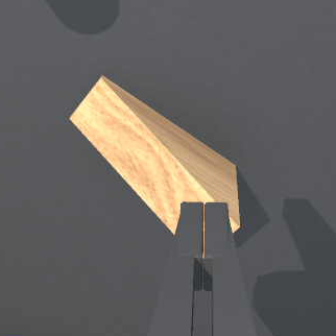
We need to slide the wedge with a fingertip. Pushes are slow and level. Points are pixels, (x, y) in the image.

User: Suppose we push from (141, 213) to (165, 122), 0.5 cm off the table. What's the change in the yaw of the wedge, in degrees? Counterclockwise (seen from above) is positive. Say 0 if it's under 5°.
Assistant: -35
